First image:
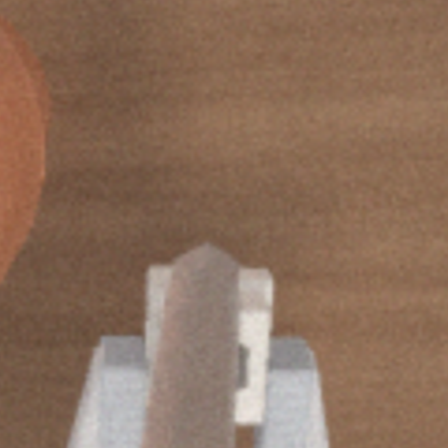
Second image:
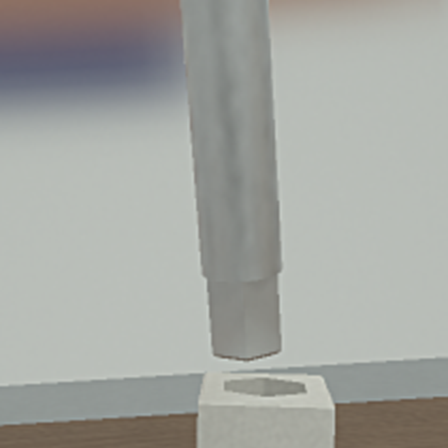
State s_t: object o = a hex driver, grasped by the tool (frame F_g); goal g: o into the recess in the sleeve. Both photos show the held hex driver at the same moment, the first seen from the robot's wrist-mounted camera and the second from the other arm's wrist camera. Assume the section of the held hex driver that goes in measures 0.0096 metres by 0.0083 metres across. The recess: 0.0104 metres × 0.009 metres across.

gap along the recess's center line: 1.9 mm
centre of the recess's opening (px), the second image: [264, 386]
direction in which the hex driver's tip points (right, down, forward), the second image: [0.08, 0.95, 0.30]
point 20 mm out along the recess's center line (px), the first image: [225, 405]

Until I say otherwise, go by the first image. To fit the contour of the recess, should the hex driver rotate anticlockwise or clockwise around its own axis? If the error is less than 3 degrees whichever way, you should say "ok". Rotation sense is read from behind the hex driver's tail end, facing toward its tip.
ok

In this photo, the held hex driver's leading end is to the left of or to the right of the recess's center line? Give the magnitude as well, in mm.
left, 1.8 mm

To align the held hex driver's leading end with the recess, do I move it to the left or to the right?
right
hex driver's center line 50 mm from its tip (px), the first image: [187, 444]
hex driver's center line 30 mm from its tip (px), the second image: [230, 100]

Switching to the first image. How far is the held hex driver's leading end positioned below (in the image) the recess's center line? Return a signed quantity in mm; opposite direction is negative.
-12.3
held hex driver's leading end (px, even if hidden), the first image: [205, 276]
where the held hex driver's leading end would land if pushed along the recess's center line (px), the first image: [204, 274]

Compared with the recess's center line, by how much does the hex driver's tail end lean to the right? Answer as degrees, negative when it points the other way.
-5

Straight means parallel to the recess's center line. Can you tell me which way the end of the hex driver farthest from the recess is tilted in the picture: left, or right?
Left
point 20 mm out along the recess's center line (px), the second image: [270, 203]
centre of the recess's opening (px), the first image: [214, 367]
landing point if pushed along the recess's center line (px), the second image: [246, 365]

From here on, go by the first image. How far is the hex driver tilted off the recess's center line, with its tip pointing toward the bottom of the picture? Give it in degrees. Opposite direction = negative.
-10
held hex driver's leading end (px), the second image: [247, 349]
